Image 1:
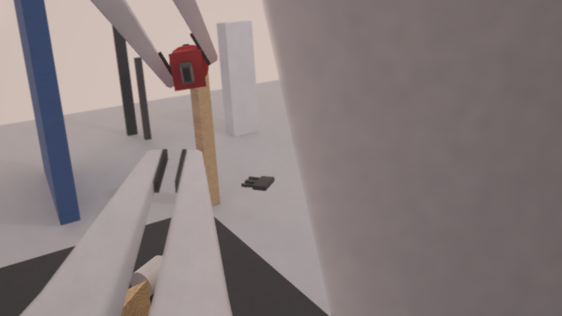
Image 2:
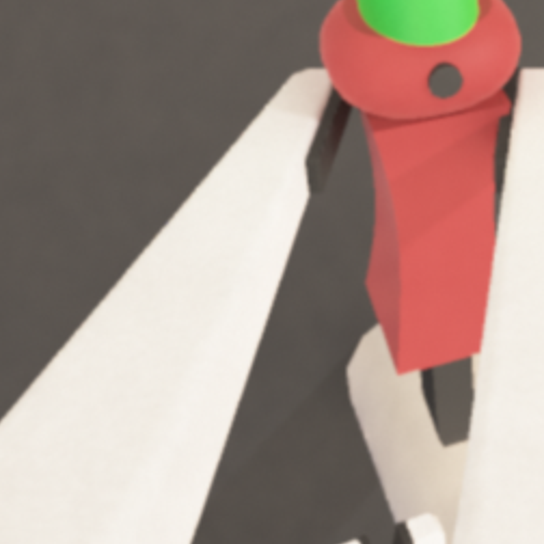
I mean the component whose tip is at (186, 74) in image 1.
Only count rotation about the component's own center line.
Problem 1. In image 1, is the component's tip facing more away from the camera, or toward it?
toward
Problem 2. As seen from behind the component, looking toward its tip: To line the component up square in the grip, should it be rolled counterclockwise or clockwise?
clockwise
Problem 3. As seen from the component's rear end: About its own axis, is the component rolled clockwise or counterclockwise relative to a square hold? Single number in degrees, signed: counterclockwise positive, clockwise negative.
22
